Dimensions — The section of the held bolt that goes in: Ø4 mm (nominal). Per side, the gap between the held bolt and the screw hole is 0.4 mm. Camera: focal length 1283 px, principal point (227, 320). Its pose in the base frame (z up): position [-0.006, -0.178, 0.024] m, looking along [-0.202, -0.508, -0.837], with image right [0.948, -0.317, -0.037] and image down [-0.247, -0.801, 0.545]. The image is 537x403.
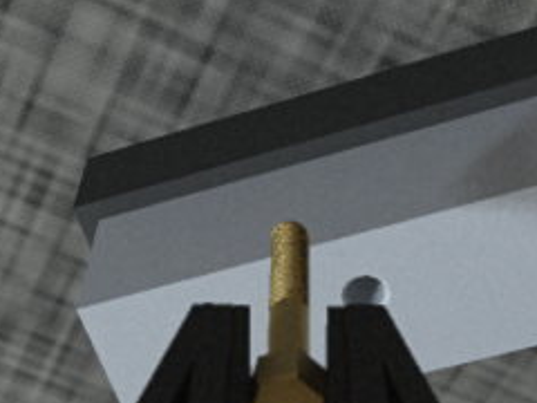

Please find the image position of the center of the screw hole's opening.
(365, 295)
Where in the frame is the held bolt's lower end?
(290, 236)
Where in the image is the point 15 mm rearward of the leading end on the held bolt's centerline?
(289, 314)
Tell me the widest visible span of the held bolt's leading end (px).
39
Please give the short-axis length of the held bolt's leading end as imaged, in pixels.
34
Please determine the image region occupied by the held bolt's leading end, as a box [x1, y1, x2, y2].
[271, 219, 309, 253]
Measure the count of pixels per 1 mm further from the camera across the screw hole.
7.2
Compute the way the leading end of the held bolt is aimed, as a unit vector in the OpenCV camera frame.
[0.05, -0.54, 0.84]
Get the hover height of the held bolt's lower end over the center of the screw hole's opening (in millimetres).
13
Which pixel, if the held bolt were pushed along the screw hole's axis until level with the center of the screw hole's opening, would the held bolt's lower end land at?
(290, 181)
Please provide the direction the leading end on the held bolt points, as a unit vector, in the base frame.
[0.01, -0.01, -1.00]
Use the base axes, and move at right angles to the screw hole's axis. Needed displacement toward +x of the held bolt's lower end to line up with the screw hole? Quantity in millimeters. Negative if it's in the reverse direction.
4
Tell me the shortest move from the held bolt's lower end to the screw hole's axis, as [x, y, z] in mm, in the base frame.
[4.2, -16.9, 0.0]
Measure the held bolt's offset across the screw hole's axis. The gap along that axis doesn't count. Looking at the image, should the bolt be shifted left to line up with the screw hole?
No
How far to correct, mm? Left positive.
-8 mm
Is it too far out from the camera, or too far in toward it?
Too far in toward the camera, 15 mm.
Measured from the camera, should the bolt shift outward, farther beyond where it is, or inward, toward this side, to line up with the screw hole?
Outward
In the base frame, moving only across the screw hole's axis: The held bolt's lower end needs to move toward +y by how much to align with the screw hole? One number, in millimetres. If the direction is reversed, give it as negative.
-17
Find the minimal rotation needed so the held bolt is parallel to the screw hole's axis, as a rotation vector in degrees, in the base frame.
[0, 1, 0]
